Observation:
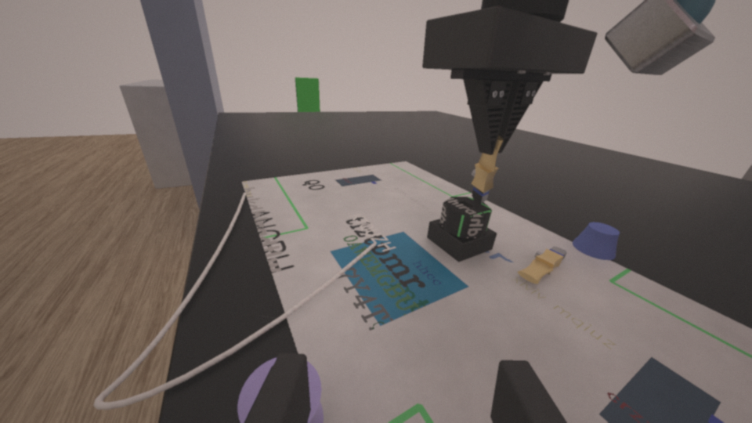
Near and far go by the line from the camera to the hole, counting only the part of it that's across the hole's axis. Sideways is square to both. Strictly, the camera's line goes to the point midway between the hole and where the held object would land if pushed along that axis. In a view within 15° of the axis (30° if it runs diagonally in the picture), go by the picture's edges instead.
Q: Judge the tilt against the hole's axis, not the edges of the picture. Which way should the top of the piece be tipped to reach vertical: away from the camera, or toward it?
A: away
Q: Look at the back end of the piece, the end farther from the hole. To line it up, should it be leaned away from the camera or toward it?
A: Away
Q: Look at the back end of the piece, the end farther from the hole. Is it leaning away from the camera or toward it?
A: Toward it
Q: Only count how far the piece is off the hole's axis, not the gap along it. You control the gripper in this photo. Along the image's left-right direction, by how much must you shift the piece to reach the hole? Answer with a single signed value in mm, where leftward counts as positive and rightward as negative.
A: +10.3 mm
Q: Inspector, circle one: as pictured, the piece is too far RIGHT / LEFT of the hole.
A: Right
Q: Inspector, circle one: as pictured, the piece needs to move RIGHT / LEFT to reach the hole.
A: Left
